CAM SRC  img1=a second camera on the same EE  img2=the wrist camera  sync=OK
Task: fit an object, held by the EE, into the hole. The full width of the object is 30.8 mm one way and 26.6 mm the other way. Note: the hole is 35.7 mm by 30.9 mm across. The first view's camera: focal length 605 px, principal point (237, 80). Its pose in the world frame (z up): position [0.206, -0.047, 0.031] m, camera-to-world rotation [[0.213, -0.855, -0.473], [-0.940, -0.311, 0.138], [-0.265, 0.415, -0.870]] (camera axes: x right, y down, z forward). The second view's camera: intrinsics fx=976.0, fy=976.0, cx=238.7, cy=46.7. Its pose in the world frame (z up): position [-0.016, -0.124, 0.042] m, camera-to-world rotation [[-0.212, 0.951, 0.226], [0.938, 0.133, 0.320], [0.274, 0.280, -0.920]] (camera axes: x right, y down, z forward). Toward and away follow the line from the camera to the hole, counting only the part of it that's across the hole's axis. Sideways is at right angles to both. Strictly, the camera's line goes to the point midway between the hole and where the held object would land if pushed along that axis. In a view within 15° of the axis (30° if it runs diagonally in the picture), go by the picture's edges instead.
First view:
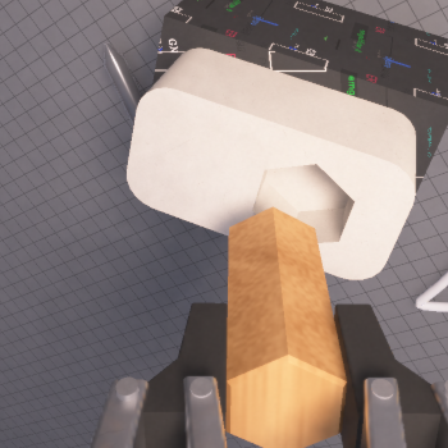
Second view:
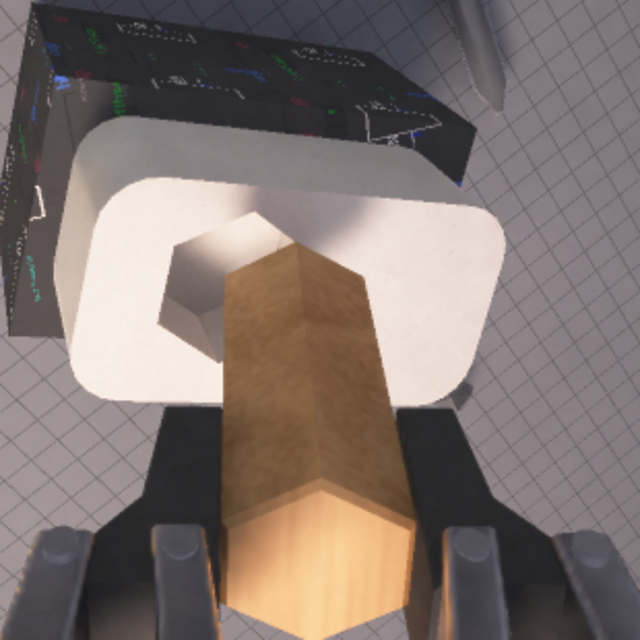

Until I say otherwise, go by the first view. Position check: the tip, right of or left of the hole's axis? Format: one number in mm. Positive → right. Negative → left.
-5.7

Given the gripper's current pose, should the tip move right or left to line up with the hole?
right

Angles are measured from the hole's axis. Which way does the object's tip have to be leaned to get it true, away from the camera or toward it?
Toward

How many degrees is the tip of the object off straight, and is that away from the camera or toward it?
8°, away from the camera

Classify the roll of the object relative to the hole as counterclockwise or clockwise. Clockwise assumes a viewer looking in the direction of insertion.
counterclockwise

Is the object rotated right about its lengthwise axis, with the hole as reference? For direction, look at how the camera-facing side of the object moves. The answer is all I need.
no

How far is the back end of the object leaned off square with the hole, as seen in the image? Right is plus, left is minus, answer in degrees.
14°

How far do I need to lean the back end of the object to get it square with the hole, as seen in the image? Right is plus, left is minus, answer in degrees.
-14°

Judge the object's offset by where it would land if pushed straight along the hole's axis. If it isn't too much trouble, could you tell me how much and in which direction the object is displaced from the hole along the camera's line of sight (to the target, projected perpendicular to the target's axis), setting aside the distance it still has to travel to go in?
6.0 mm away from the camera

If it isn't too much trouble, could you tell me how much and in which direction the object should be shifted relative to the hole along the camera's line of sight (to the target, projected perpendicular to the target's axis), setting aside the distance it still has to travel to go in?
6.0 mm toward the camera
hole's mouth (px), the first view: (302, 206)
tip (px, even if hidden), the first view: (270, 246)
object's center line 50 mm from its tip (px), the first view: (282, 376)
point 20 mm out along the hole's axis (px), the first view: (290, 245)
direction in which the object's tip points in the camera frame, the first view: [0.00, -0.36, 0.93]
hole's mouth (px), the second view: (236, 289)
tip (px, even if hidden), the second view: (292, 306)
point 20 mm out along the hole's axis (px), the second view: (264, 342)
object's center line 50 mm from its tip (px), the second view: (311, 513)
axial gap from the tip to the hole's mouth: 16.8 mm
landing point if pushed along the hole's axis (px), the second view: (266, 264)
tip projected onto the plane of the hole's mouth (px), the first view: (281, 214)
